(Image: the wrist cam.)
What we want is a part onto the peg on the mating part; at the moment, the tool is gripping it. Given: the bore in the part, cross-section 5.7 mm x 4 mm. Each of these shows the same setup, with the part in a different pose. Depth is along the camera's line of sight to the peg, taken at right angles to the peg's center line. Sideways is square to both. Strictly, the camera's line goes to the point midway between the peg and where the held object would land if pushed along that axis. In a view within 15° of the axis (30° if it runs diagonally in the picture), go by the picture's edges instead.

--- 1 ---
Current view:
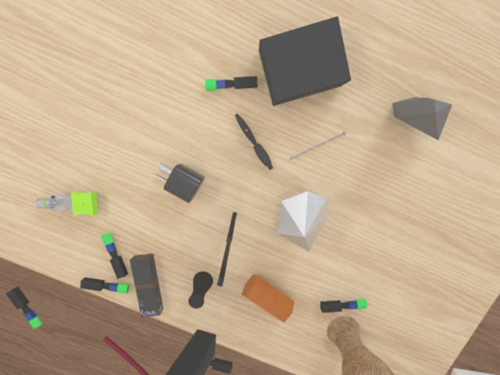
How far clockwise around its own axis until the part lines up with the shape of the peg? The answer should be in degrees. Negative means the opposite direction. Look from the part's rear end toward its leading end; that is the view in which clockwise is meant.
9
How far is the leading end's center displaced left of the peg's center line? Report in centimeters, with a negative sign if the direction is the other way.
0.08
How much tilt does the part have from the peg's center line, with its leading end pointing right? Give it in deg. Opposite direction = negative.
15
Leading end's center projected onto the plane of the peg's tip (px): (219, 279)
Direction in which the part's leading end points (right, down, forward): [0.26, -0.14, 0.95]

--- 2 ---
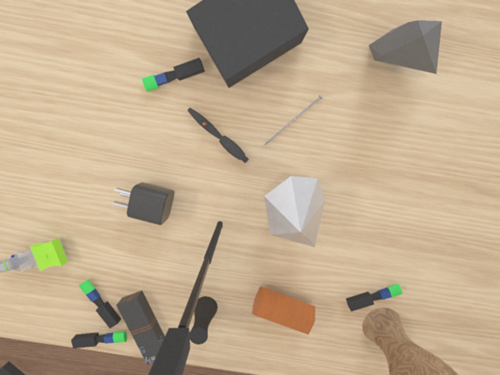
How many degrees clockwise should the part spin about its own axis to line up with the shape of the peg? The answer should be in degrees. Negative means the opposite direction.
0
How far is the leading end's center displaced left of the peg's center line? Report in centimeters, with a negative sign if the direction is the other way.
0.00
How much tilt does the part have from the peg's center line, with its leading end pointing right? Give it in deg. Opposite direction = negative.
0
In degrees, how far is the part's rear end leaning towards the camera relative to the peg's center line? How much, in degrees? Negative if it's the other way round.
-1
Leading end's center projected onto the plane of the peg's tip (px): (182, 331)
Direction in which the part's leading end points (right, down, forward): [0.01, -0.18, 0.98]

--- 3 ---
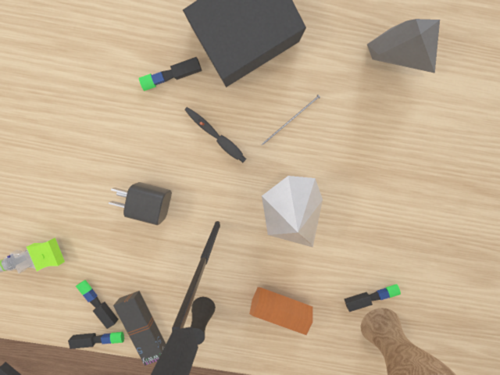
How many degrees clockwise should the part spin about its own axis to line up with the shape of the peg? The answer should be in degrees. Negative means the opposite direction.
14
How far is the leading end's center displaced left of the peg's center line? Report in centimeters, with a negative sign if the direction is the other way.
-0.48
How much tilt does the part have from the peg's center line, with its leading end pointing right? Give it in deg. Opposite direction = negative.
4
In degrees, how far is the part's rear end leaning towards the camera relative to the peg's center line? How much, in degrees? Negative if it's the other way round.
-1
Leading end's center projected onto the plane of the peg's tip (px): (187, 333)
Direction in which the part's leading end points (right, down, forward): [0.07, -0.17, 0.98]

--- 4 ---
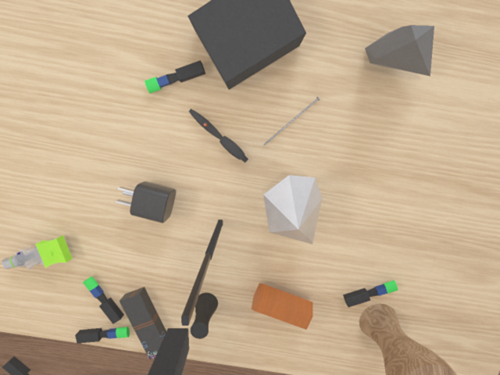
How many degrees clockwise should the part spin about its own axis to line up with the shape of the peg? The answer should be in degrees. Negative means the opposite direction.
0
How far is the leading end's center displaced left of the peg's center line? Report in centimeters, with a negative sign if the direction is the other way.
0.00
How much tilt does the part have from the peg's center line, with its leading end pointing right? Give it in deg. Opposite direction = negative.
0
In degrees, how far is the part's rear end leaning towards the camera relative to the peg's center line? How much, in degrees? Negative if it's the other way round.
0
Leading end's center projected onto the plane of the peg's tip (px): (185, 320)
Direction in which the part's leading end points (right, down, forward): [0.00, -0.17, 0.98]

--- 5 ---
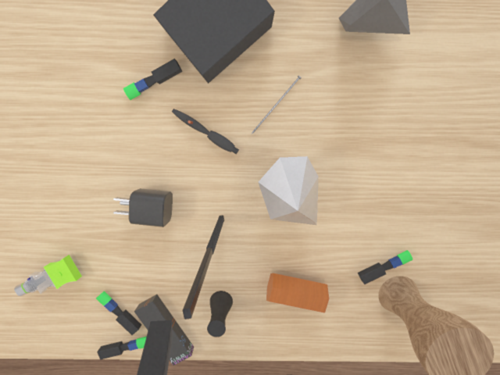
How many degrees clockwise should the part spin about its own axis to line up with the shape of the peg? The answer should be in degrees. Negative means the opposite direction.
-13
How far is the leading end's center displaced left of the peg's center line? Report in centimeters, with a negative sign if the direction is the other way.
0.75
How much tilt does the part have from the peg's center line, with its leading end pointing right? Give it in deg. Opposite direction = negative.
-11
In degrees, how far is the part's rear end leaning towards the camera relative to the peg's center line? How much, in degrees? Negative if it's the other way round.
-4
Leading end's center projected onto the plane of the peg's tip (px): (168, 315)
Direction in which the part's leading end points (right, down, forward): [-0.15, -0.31, 0.94]

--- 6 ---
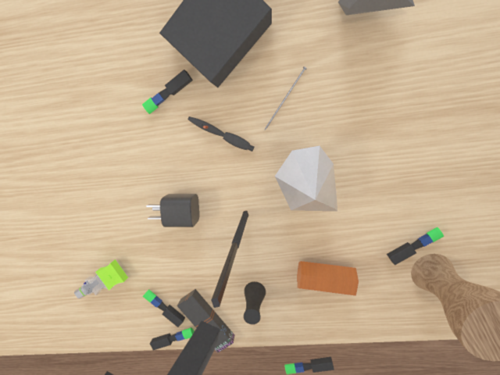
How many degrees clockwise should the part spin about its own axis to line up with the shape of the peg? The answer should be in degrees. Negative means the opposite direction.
-30
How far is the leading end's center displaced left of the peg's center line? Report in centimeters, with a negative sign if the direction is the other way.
-0.15
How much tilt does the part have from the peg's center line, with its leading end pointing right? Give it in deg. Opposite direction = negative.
10
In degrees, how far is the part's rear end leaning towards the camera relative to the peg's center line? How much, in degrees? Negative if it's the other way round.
-9
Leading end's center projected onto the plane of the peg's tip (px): (220, 296)
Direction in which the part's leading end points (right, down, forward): [0.30, -0.28, 0.91]

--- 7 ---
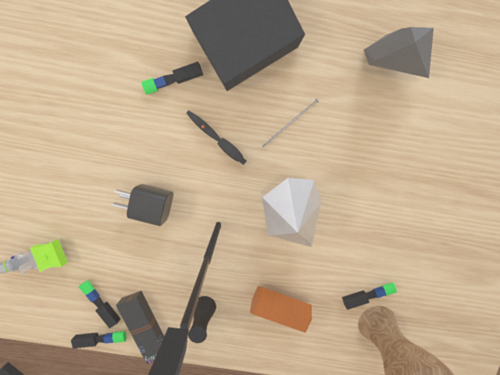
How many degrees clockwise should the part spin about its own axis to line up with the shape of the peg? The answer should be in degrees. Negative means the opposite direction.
-8
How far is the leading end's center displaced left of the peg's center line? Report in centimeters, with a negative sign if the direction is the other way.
0.14
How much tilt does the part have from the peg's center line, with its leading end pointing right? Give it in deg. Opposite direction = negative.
0
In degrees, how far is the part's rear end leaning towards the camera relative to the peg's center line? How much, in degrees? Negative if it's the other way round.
0
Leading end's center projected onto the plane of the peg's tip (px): (181, 325)
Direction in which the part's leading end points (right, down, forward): [-0.01, -0.17, 0.98]

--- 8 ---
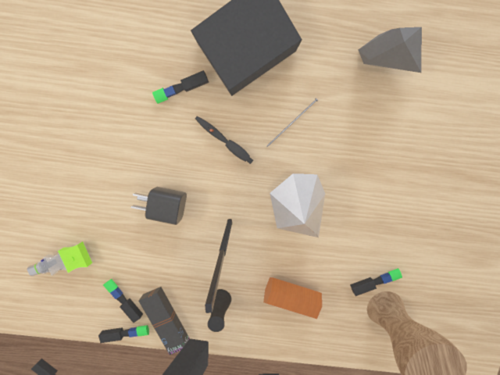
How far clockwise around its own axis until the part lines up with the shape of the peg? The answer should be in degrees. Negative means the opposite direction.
-3
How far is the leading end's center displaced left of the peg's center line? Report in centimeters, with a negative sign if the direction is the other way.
-0.04
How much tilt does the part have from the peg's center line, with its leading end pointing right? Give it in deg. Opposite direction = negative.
14
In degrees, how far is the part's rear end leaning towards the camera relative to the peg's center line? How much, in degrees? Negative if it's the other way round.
7
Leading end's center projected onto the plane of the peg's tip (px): (208, 311)
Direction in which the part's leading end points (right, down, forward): [0.20, 0.00, 0.98]
